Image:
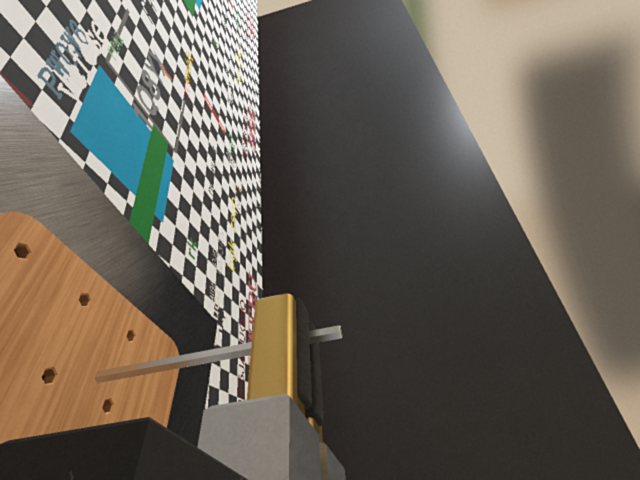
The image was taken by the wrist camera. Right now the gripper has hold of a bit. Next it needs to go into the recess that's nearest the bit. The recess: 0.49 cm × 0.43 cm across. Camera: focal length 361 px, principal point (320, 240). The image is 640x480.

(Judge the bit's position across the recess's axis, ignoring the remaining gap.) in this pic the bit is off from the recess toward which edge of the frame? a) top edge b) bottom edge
b

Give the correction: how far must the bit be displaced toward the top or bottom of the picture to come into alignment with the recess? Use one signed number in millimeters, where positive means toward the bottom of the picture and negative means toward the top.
-3.1 mm

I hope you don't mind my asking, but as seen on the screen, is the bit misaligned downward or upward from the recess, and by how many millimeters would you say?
Downward, 3.1 mm
